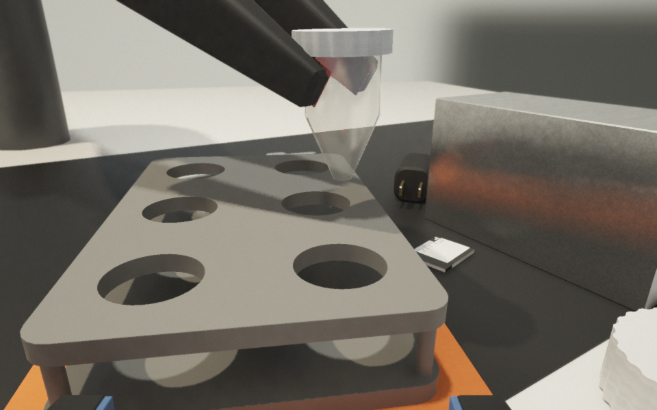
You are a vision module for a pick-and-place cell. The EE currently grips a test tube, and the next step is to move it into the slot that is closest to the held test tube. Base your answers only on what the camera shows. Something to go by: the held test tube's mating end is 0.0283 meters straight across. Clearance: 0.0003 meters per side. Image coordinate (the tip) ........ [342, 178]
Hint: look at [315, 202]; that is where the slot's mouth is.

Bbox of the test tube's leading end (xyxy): [333, 175, 351, 181]
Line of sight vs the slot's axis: 70°
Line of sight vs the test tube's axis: 71°
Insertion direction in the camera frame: [-0.01, 0.94, 0.35]
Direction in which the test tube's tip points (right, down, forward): [0.01, 0.92, 0.39]
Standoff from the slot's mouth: 12.4 mm
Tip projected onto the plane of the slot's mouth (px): [341, 207]
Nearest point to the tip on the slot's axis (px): [316, 174]
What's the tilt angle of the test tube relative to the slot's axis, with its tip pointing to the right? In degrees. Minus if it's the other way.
+1
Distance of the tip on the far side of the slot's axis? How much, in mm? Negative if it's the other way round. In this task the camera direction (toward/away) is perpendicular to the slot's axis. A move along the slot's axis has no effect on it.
-4.9
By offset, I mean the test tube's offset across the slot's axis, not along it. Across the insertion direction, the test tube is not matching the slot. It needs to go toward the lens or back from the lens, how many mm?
Back from the lens, 4.9 mm.
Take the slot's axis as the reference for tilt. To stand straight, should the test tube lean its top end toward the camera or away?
away
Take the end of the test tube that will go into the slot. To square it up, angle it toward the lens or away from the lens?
Toward the lens
